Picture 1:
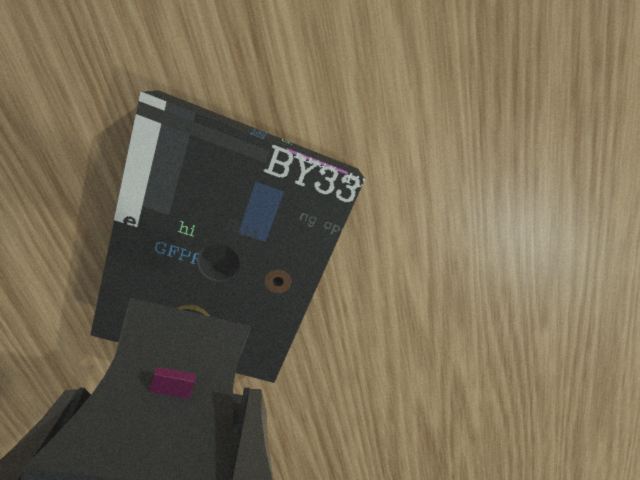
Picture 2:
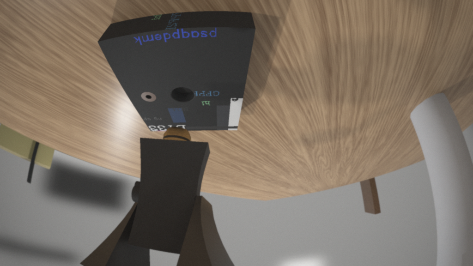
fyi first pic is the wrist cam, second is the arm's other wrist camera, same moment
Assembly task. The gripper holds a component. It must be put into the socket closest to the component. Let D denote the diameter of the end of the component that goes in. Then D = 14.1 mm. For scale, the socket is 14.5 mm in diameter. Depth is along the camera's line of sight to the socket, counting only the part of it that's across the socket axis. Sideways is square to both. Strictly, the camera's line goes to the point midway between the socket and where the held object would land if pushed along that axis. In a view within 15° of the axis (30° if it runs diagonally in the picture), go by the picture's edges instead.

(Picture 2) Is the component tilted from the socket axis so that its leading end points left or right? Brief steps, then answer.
Leading end at [178, 131]
50 mm back along its center line: [167, 233]
If it were straight, that would be at [174, 235]
The difference has a component of 6.6 px left
At about 2.24 px/mm, that's 6.6 / 2.24 = 2.9 mm
Its back end leans asin(2.9 / 50) = 3° that way, so its leading end points right
Final answer: Right
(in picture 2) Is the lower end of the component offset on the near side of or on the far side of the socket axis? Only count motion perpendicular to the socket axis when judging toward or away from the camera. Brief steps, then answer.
Picture 2: leading end at [178, 131], socket at [182, 95]
Picture 1: leading end at [190, 321], socket at [218, 263]
Let g be the gap along the axis, d the offset away from picture 2's camera, and s the offset to the right in picture 2
s ≈ -0.1 mm
In picture 2 it looks 18.1 mm out along the axis: 0.79 g + 0.61 d = 18.1
In picture 1 it looks 19.0 mm out along the axis: 0.48 g - 0.87 d - 0.15 s = 19.0
Solving: g = 27.9 mm, d = -6.4 mm
Final answer: Near side
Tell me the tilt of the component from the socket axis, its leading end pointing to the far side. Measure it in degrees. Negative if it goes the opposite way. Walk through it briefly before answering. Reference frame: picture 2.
If it were straight, the component would be seen about 64° from end-on
It's seen about 68° from end-on
Its back end leans 68 - 64 = 4° to the far side, so its leading end points to the near side
Final answer: -4
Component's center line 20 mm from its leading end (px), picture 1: [177, 365]
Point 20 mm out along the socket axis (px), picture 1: [206, 291]
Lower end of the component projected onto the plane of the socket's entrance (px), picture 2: [183, 88]
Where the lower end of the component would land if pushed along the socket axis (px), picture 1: [210, 276]
